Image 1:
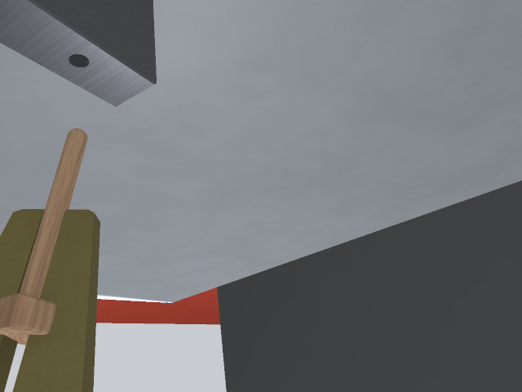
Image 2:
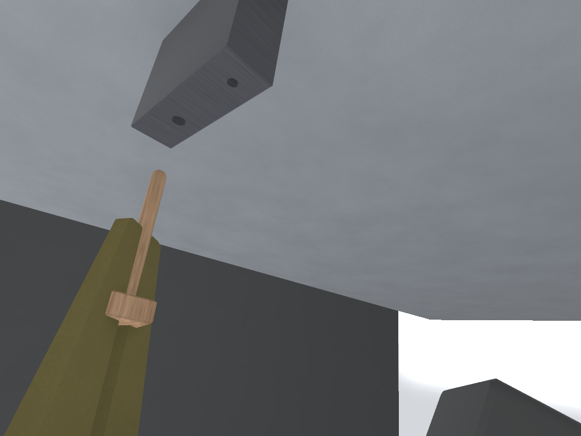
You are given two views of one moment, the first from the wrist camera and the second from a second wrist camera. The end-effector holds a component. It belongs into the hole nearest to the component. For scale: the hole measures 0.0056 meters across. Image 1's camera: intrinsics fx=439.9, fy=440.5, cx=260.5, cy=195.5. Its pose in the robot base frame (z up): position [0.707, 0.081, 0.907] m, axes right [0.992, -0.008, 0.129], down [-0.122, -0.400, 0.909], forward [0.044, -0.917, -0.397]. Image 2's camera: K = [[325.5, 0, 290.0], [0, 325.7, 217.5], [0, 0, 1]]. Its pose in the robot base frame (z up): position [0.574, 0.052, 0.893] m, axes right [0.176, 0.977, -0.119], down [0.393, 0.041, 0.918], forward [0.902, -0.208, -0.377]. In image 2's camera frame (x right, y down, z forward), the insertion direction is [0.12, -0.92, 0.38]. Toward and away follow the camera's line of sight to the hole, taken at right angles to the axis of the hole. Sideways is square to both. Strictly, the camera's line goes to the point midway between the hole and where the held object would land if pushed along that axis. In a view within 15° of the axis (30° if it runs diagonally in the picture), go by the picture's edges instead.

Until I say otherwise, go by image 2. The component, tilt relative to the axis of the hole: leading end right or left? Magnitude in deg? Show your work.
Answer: Leading end at [160, 171]
50 mm back along its center line: [122, 307]
If it were straight, that would be at [116, 312]
The difference has a component of 4.6 px right
At about 3.69 px/mm, that's 4.6 / 3.69 = 1.2 mm
Its rear end leans asin(1.2 / 50) = 1° that way, so its leading end points left
So: left, 1°
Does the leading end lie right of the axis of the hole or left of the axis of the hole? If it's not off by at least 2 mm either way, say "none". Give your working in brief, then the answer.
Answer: Leading end at [160, 171], hole at [178, 120]
Gap along the axis ≈ 22.6 mm
Pushed straight in, it lands at [176, 121]
Its miss has a component of 2.4 px left
Scale that way ≈ 2.78 px/mm
Offset = 2.4 / 2.78 = 0.9 mm
So: none
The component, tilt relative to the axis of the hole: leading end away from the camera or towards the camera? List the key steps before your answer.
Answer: If it were straight, the component would be seen about 65° from end-on
It's seen about 54° from end-on
Its rear end leans 65 - 54 = 11° towards the camera, so its leading end points away from the camera
So: away
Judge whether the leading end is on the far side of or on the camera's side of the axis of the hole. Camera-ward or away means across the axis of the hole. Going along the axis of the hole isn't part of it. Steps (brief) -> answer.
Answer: Image 2: leading end at [160, 171], hole at [178, 120]
Image 1: leading end at [79, 130], hole at [78, 60]
Let g be the gap along the axis, d the offset away from image 2's camera, and s the offset to the right in image 2
s ≈ -0.9 mm
In image 2 it looks 19.4 mm out along the axis: 0.83 g + 0.56 d = 19.4
In image 1 it looks 0.9 mm across the axis (right is positive): 0.97 d + 0.26 s = 0.9
Solving: g = 22.6 mm, d = 1.2 mm
So: far side
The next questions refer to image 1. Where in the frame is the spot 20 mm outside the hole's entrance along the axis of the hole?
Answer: [76, 119]
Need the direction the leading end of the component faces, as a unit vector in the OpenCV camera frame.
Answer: [0.01, -0.85, 0.52]
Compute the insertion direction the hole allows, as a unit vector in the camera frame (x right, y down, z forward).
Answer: [-0.13, -0.91, 0.40]
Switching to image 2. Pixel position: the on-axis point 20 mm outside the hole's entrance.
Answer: [165, 164]
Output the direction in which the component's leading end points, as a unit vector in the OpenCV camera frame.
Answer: [0.01, -0.85, 0.52]
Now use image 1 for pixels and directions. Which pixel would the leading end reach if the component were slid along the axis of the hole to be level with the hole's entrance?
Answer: [82, 64]
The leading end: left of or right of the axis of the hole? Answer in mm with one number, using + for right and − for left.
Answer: 0.9
